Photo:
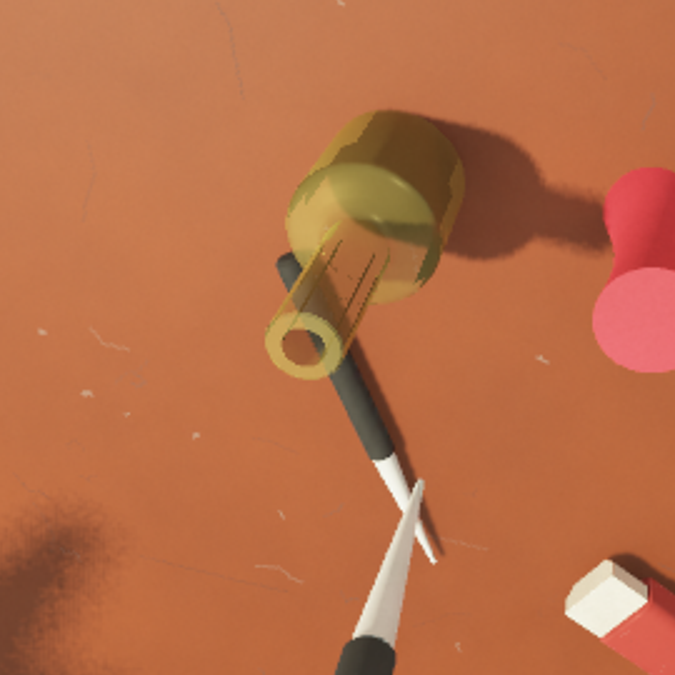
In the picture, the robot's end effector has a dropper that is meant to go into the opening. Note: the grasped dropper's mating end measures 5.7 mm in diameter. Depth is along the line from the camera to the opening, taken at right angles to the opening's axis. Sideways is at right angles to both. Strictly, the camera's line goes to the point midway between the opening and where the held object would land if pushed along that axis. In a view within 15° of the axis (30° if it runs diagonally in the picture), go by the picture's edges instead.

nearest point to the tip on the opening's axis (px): [280, 391]
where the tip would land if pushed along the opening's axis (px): [434, 435]
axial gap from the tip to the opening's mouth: 13.2 mm
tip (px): [420, 482]

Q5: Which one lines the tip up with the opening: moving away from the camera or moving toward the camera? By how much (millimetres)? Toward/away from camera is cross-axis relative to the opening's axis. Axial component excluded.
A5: toward, 6.9 mm

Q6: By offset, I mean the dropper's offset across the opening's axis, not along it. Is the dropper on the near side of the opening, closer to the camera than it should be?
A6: No

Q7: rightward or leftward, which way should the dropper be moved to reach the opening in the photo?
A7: leftward

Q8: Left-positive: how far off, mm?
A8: -24.6 mm
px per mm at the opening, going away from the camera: 5.2
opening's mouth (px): [303, 347]
